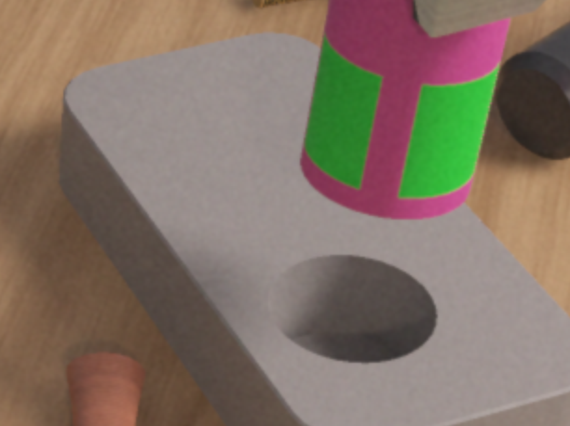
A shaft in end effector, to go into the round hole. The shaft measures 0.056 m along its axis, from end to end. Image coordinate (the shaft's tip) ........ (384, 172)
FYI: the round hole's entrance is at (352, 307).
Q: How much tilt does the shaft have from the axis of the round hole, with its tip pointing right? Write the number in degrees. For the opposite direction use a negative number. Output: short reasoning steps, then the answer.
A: Tip at (384, 172)
20 mm back along its center line: (414, 30)
If it were straight, that would be at (405, 36)
The difference has a component of 7.7 px right
At about 8.6 px/mm, that's 7.7 / 8.6 = 0.9 mm
Its rear end leans asin(0.9 / 20) = 3° that way, so its tip points left
Final answer: -3
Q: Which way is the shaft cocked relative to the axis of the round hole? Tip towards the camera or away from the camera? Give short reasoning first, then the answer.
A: Tip at (384, 172)
20 mm back along its center line: (414, 30)
If it were straight, that would be at (405, 36)
The difference has a component of 7.9 px away from the camera
At about 4.56 px/mm, that's 7.9 / 4.56 = 1.7 mm
Its rear end leans asin(1.7 / 20) = 5° that way, so its tip points towards the camera
Final answer: towards
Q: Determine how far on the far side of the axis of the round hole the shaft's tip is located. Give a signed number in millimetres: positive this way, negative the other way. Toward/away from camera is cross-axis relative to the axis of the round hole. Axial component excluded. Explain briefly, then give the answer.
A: Tip at (384, 172), round hole at (352, 307)
Gap along the axis ≈ 24.0 mm
Pushed straight in, it lands at (361, 321)
Its miss has a component of 12.0 px towards the camera
Scale that way ≈ 4.87 px/mm
Offset = 12.0 / 4.87 = 2.5 mm
Final answer: -2.5
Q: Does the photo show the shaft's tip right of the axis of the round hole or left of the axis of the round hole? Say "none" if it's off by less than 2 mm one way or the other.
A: none
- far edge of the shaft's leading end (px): (390, 130)
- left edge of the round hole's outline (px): (268, 294)
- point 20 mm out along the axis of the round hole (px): (370, 185)
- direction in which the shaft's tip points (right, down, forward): [-0.08, 0.82, 0.56]
